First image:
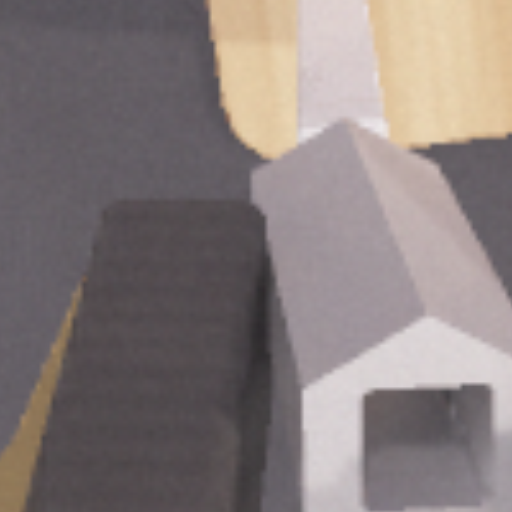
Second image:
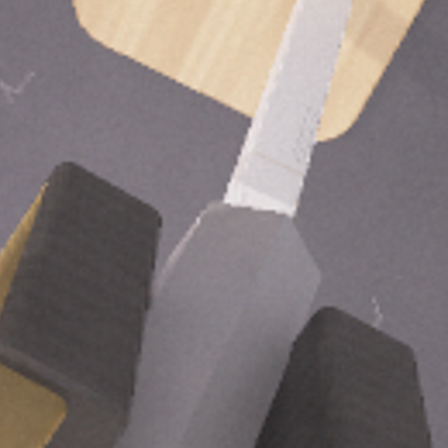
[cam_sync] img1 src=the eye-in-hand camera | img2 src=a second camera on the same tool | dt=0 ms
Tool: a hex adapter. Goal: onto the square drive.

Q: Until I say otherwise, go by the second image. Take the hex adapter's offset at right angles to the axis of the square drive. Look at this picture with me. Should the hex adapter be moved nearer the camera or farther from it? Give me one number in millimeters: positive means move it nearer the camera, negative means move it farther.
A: -1.1 mm
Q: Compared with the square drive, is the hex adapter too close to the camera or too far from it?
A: Too close
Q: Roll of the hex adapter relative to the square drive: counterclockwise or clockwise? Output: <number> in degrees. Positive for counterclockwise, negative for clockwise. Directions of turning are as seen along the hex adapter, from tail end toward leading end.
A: -7
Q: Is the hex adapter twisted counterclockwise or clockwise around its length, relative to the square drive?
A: clockwise
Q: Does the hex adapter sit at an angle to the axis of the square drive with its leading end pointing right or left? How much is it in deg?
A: 5 deg right
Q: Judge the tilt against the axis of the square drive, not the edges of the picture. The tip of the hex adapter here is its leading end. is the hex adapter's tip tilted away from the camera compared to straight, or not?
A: yes
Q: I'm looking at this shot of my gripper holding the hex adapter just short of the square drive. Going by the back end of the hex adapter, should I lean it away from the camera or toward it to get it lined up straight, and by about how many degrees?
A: Away from the camera, 2°
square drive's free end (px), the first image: (346, 170)
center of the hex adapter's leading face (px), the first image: (344, 218)
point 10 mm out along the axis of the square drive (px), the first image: (350, 213)
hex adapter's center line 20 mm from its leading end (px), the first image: (382, 324)
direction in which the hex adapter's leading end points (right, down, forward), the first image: [-0.15, -0.23, 0.96]
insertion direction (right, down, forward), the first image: [-0.06, -0.22, 0.97]
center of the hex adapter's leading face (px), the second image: (247, 261)
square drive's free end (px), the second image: (252, 224)
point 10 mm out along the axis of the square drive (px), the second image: (233, 284)
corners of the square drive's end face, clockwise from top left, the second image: (239, 194), (287, 217), (265, 254), (218, 231)
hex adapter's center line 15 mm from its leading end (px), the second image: (202, 354)
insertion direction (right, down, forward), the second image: [0.20, -0.38, 0.90]
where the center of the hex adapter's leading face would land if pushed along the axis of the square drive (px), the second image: (261, 218)
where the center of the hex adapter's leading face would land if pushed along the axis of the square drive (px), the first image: (342, 187)
